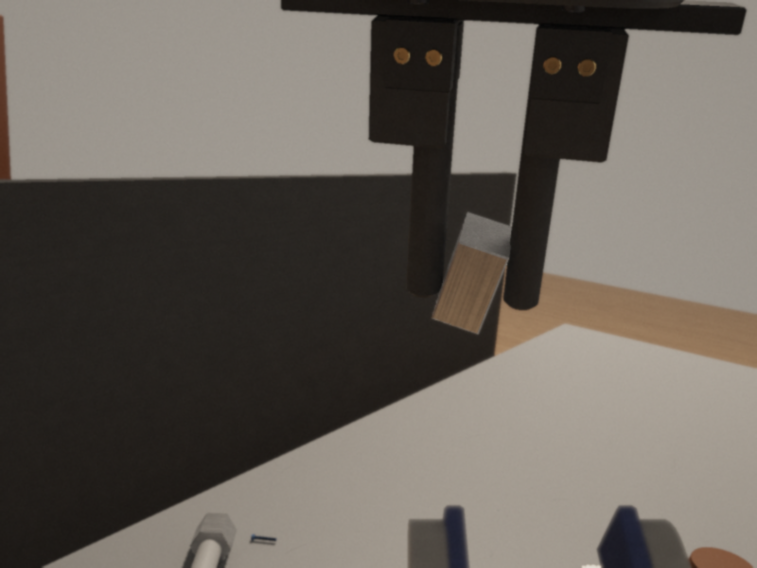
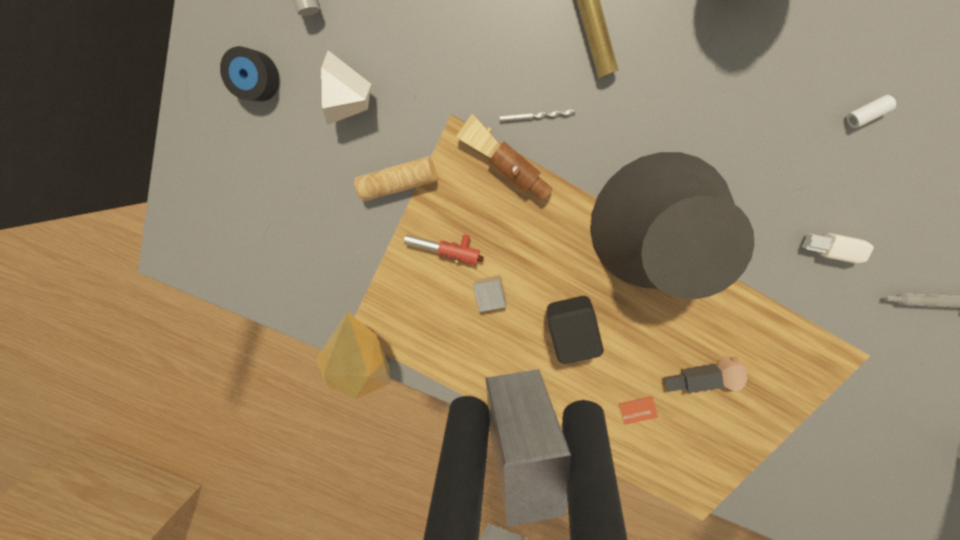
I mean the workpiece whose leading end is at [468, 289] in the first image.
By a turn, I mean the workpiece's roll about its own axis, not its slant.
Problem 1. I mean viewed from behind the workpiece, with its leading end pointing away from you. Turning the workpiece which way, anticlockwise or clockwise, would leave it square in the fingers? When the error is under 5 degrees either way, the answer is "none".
clockwise
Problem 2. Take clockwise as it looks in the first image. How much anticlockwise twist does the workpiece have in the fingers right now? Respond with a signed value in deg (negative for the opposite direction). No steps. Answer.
-14
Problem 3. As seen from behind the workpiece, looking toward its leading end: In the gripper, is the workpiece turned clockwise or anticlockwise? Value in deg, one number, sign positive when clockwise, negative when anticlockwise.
-14
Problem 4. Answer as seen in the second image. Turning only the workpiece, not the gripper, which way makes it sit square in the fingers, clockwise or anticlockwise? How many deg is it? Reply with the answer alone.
clockwise, 14 degrees
